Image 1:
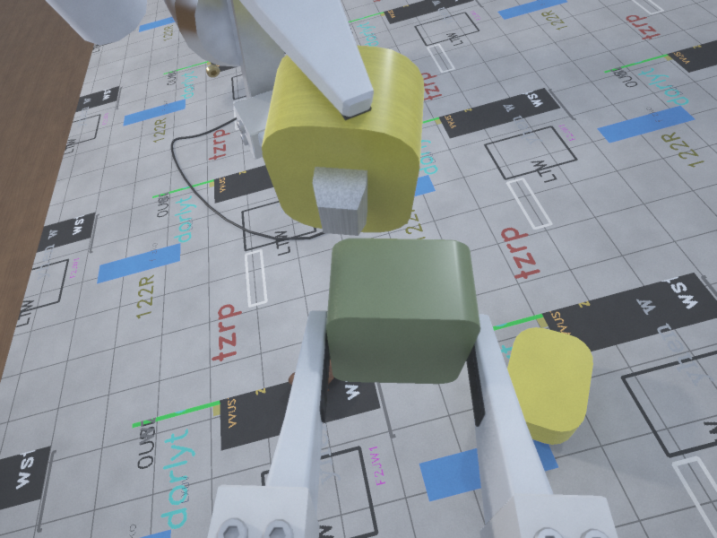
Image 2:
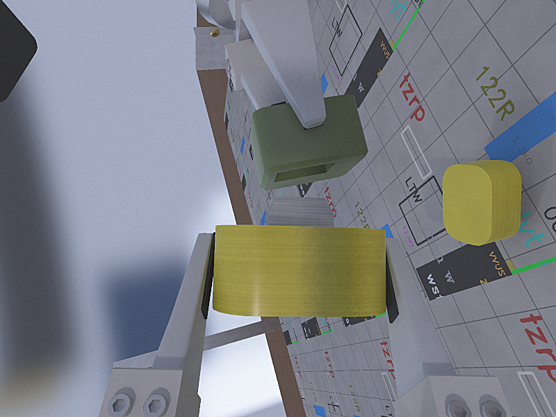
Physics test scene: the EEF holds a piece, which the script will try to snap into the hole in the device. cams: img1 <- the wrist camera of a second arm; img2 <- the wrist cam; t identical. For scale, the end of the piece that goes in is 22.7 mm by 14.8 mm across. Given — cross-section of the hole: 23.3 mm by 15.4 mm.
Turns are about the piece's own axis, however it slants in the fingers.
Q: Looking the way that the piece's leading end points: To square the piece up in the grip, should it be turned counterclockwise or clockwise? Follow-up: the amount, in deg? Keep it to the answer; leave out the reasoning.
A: 6.0° counterclockwise
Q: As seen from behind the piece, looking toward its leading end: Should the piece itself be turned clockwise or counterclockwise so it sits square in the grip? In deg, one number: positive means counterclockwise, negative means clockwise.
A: 6.0
